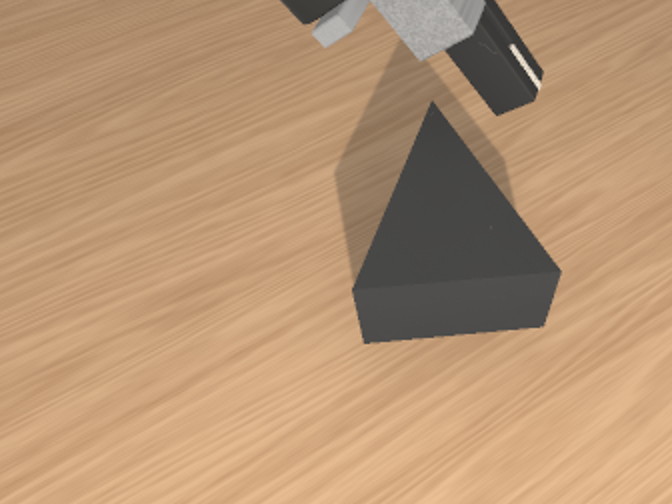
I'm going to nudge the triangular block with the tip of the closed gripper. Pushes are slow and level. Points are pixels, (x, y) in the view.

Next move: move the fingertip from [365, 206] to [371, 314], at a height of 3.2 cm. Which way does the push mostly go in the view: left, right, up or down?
down

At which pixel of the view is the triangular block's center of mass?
[447, 244]

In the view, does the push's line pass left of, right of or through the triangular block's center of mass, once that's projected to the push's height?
Left of it

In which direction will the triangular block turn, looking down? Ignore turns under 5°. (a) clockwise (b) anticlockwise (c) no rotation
b
